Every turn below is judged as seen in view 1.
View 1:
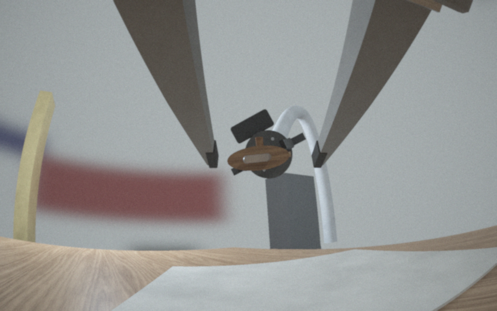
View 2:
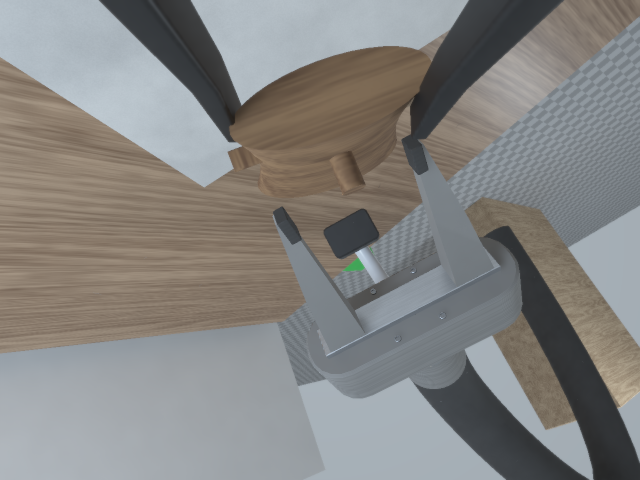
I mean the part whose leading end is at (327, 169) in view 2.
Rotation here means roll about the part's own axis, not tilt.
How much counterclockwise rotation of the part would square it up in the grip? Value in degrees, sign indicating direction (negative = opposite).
+20
